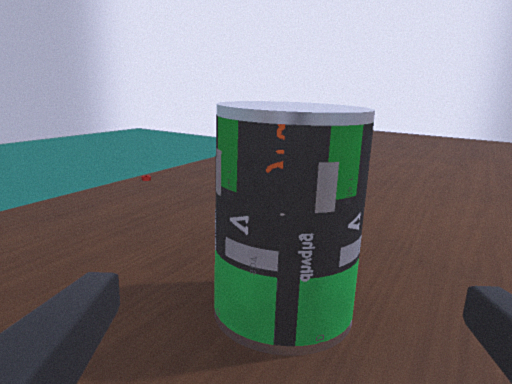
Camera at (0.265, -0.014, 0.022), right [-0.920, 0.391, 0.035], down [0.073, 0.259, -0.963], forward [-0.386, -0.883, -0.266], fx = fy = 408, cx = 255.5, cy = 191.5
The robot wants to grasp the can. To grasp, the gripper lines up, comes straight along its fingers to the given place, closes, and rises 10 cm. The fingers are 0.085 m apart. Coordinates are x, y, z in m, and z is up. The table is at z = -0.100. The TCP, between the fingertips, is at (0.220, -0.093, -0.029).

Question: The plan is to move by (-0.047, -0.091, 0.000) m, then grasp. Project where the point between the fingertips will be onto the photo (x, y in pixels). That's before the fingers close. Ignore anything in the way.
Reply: (289, 188)

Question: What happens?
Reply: It's held firmly, and lifts cleanly.
